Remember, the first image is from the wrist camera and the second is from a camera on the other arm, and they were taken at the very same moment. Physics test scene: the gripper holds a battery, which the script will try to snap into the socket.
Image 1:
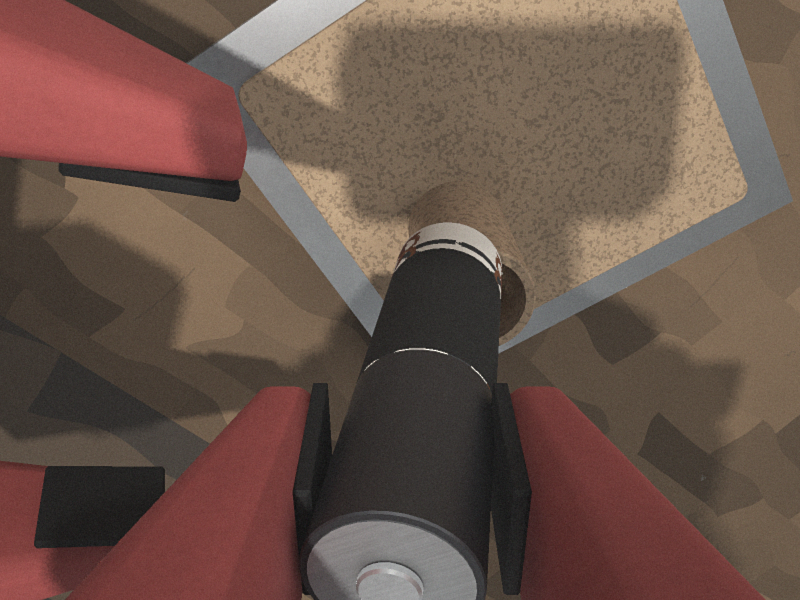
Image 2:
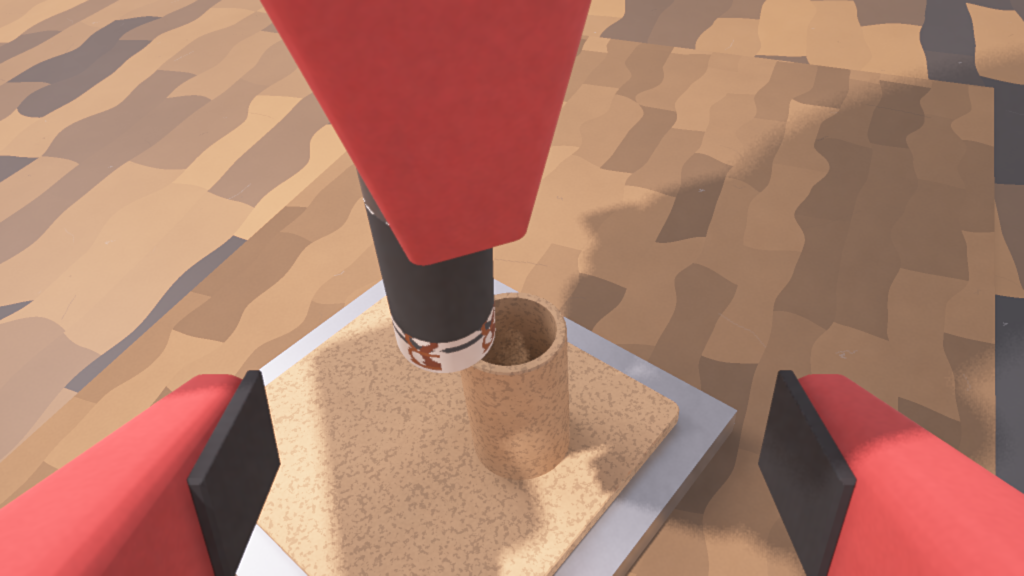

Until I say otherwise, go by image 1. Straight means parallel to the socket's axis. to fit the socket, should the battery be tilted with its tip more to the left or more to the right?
left

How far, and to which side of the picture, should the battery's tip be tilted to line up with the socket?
11° to the left

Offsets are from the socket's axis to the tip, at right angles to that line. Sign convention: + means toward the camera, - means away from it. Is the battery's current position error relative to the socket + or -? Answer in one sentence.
The error is +.

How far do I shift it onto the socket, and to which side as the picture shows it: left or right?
3.5 mm to the right

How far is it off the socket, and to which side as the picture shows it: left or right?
3.5 mm to the left

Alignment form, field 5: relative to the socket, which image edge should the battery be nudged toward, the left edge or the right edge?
Right edge
